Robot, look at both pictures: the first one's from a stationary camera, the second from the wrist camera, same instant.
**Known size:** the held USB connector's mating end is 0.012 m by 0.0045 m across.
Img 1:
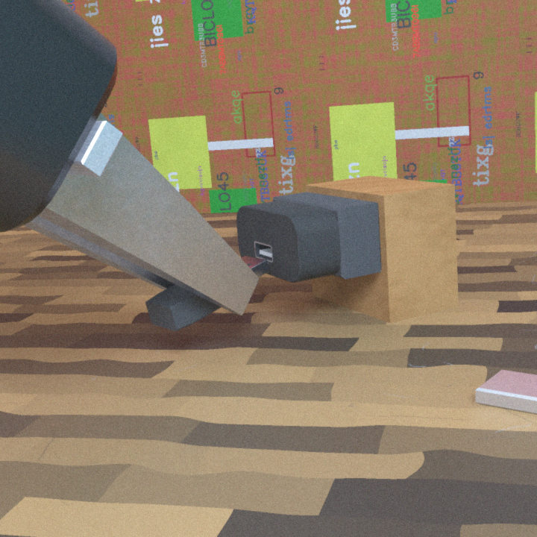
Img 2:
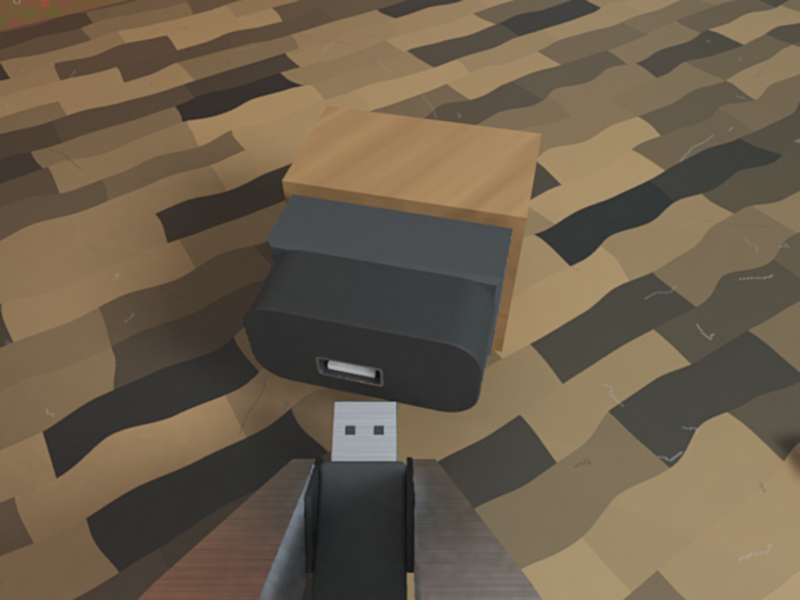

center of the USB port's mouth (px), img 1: [263, 251]
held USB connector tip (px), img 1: [257, 263]
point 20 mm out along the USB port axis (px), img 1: [211, 261]
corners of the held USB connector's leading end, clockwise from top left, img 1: [244, 255], [267, 259], [270, 271], [247, 267]
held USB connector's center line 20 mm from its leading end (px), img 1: [214, 287]
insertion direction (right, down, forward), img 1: [0.88, -0.17, 0.44]
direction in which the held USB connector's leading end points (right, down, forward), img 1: [0.71, -0.40, 0.58]
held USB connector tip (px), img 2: [366, 404]
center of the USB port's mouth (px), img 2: [349, 371]
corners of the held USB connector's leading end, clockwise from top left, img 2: [333, 400], [397, 400], [397, 408], [335, 408]
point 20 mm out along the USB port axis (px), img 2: [316, 462]
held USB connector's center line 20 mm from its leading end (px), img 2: [362, 512]
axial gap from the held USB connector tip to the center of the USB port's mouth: 5 mm
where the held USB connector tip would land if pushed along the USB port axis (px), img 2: [372, 383]
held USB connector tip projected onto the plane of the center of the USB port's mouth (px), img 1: [270, 260]
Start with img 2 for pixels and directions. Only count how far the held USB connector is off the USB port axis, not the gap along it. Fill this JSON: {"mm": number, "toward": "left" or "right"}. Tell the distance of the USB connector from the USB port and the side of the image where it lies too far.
{"mm": 5, "toward": "right"}
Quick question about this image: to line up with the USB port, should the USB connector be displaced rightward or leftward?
It should be displaced leftward.
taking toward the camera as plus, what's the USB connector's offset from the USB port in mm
-1 mm
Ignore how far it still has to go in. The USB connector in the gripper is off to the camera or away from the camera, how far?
Away from the camera, 1 mm.
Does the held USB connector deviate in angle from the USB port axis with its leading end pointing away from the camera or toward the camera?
toward
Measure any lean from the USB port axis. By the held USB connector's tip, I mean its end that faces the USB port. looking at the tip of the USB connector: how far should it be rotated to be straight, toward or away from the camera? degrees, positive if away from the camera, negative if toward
+9°
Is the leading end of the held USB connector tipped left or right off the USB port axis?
left
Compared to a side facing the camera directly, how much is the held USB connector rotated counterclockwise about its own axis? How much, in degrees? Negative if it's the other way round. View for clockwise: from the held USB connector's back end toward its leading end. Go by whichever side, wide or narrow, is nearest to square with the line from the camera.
3
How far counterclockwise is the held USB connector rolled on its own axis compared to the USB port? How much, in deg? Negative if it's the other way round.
-2
